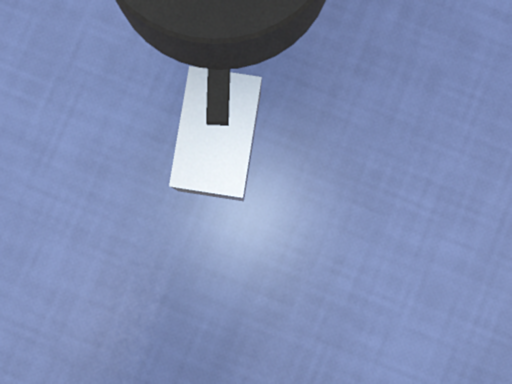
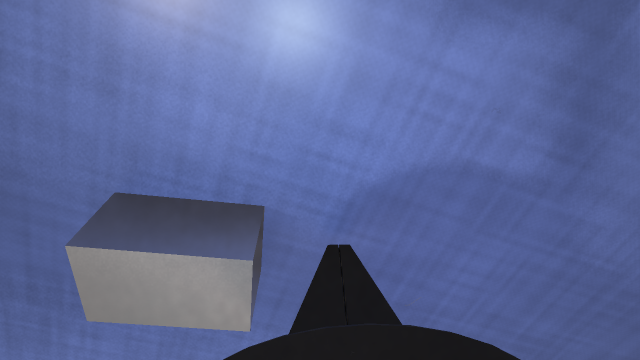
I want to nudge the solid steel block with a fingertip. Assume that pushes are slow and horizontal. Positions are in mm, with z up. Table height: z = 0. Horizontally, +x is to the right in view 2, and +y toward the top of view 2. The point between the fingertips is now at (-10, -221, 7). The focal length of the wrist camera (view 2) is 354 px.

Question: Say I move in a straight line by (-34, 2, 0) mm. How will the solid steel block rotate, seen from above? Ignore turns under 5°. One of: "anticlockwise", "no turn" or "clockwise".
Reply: no turn
